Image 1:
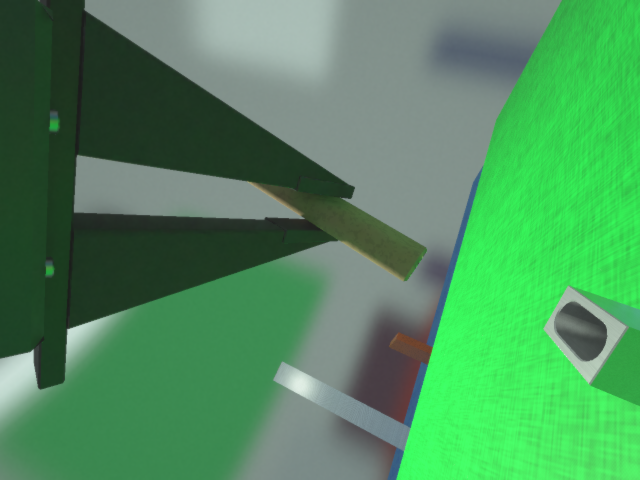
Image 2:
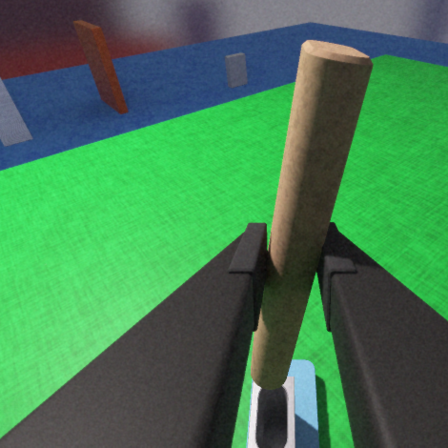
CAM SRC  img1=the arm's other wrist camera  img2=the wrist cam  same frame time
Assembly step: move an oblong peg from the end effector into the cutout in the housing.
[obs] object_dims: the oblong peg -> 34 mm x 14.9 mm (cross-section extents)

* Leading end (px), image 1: (417, 264)
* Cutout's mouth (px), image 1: (577, 327)
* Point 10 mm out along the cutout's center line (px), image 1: (550, 318)
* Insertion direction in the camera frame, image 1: [0.90, 0.35, -0.25]
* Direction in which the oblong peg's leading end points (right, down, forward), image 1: [0.79, 0.52, -0.32]
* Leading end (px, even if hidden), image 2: (269, 352)
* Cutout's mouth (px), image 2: (272, 415)
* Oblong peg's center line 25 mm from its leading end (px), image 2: (278, 311)
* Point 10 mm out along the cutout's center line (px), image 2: (271, 408)
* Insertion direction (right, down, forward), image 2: [0.03, 0.78, 0.63]
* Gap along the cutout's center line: 68 mm
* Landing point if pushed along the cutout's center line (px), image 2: (275, 416)
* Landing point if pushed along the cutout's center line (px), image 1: (579, 324)
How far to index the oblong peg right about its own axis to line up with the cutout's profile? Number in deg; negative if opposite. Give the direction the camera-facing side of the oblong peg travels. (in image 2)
0
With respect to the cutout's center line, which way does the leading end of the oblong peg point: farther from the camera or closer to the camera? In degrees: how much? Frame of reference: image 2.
6° closer
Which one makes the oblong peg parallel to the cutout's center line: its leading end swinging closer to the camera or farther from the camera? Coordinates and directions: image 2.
Farther
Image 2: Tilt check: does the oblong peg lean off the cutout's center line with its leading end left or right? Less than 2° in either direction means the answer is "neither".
Left
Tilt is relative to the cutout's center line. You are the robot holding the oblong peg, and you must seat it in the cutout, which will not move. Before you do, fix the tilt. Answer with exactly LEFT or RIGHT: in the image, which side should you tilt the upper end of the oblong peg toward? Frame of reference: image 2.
LEFT
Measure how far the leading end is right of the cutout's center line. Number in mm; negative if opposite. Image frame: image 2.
2
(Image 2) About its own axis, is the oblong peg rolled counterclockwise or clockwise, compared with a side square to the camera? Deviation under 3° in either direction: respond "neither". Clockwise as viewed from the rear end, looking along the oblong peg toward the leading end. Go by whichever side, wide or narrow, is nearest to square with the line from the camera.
Counterclockwise
